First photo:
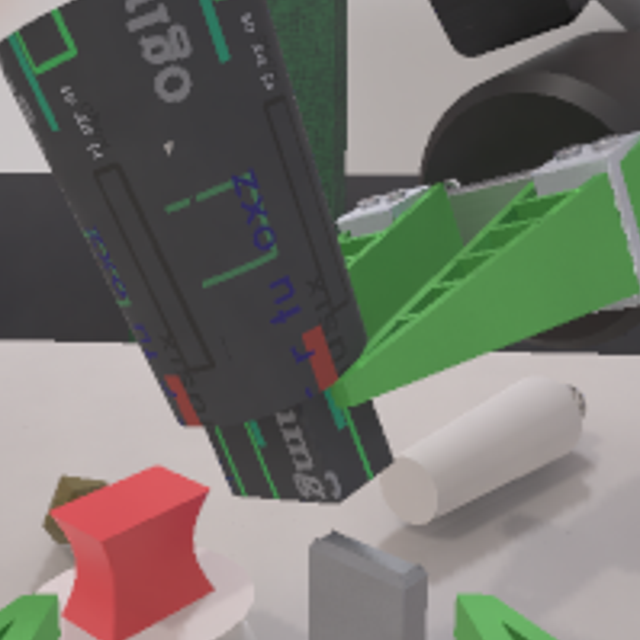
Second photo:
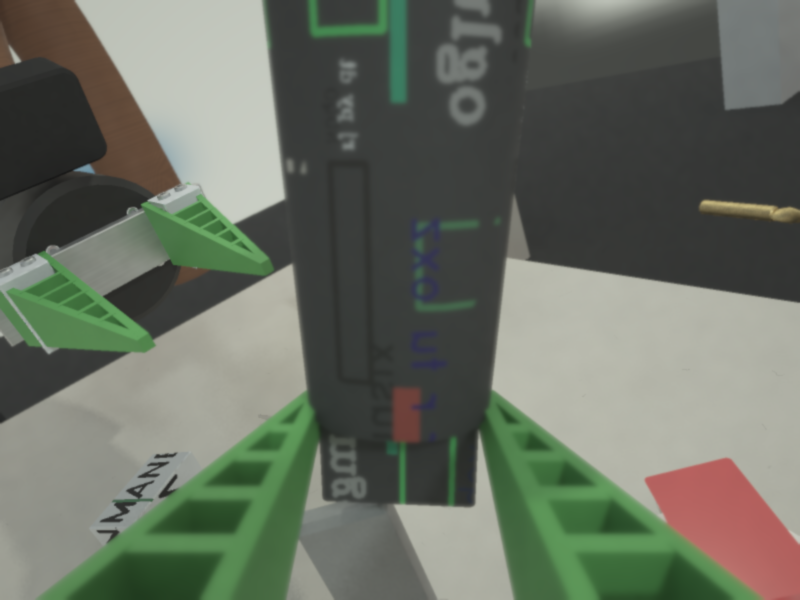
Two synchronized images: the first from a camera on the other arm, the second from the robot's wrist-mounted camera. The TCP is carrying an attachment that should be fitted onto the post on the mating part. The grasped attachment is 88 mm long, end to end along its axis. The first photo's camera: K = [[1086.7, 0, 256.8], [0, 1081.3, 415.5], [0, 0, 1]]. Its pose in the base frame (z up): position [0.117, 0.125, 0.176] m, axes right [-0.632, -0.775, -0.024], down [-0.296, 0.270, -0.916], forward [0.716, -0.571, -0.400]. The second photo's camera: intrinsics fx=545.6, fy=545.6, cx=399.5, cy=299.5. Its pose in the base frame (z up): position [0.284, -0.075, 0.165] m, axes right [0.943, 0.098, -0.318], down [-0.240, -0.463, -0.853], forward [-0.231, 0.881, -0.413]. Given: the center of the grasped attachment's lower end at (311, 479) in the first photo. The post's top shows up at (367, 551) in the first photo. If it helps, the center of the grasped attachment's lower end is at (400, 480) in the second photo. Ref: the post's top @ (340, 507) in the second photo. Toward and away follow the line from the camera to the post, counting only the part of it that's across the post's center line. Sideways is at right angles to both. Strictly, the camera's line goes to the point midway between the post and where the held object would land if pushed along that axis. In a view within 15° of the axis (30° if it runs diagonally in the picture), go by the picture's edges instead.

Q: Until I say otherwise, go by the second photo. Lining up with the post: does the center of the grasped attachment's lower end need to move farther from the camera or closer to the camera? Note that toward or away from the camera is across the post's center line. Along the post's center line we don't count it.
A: farther

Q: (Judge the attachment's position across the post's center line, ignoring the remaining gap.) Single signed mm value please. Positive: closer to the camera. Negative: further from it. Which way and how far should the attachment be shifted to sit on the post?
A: -10

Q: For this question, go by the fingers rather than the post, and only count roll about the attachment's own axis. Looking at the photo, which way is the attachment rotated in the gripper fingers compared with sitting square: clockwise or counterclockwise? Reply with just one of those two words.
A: clockwise

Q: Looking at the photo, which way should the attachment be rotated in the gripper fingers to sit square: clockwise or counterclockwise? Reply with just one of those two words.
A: counterclockwise

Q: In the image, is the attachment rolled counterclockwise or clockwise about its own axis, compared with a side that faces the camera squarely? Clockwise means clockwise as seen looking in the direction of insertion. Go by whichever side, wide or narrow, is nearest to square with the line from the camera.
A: clockwise

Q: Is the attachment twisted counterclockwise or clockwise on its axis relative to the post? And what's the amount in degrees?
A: 4° clockwise

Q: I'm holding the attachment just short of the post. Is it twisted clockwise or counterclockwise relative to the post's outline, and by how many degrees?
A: Clockwise, 4 degrees.

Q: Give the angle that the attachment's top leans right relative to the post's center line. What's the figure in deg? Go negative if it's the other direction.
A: 21

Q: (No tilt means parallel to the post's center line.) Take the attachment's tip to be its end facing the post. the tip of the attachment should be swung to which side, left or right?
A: right

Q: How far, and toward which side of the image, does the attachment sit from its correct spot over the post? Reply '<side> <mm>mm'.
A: right 14mm

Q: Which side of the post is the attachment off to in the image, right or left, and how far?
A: Right, 14 mm

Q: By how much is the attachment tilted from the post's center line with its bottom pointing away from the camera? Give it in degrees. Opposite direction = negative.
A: -2

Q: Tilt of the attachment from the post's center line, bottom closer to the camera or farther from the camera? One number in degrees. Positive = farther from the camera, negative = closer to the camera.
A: -2

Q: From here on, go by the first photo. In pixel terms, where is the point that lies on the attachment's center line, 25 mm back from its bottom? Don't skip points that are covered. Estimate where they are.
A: (261, 355)

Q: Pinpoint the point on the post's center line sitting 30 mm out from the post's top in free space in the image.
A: (370, 391)

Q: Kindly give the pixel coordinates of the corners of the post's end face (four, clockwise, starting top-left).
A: (312, 538), (333, 526), (424, 564), (404, 578)

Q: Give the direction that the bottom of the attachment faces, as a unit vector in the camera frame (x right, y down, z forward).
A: [0.36, 0.89, 0.27]

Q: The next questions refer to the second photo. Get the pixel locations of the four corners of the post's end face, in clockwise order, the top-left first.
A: (300, 509), (381, 486), (381, 506), (297, 529)

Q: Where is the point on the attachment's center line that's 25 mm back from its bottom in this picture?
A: (400, 369)

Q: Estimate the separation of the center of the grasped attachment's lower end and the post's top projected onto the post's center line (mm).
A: 7

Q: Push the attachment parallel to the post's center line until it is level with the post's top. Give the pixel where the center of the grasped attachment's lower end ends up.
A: (410, 503)

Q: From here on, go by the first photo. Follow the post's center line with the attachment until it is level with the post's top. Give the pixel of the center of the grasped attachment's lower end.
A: (311, 512)
